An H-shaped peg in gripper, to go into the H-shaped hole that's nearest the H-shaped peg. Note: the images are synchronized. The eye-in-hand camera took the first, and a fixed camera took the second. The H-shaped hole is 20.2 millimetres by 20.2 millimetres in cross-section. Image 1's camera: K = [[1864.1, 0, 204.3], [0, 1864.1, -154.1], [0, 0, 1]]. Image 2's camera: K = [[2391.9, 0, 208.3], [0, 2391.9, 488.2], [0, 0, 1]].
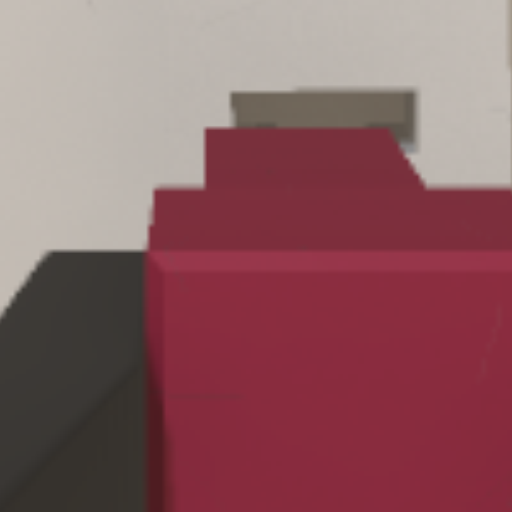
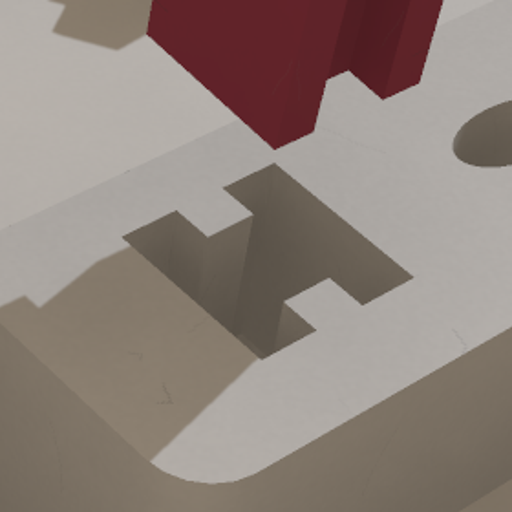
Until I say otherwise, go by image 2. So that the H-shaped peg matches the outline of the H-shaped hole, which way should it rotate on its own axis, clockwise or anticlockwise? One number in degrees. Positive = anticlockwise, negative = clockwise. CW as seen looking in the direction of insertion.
1
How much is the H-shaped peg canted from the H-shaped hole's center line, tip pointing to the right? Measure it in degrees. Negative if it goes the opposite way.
-2
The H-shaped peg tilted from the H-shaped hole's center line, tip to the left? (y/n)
Yes
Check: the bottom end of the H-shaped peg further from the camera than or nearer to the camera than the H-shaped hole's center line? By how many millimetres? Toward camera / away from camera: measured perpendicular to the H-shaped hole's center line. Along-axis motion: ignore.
2.4 mm further
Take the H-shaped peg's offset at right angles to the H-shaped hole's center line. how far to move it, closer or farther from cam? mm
closer, 2.4 mm
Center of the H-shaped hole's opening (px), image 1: (325, 183)
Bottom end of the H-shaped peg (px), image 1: (296, 217)
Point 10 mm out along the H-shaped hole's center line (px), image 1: (327, 200)
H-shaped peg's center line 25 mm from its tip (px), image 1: (311, 276)
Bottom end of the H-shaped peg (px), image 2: (283, 58)
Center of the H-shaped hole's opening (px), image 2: (268, 257)
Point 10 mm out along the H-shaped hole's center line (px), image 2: (284, 177)
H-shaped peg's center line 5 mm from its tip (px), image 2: (293, 15)
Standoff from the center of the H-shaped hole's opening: 21.5 mm
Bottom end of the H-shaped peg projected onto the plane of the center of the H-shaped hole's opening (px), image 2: (249, 236)
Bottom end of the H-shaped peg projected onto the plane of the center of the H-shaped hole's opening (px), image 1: (295, 179)
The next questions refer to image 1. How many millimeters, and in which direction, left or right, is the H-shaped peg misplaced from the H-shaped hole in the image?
3.2 mm, left
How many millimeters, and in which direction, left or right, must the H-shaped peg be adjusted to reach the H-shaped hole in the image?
3.2 mm, right
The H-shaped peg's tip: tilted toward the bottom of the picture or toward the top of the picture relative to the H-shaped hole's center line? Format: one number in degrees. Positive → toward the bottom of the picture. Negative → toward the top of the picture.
0
